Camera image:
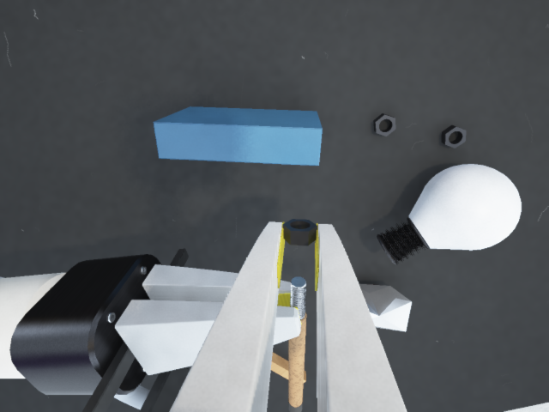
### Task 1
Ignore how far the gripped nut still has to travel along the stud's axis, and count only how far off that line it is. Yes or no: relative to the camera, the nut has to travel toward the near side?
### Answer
No

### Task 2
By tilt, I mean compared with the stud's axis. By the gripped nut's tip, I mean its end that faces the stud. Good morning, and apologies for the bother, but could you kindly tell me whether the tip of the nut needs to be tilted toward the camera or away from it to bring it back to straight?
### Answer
Away

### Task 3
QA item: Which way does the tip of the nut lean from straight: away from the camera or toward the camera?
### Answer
The tip leans 11.0° toward the camera.
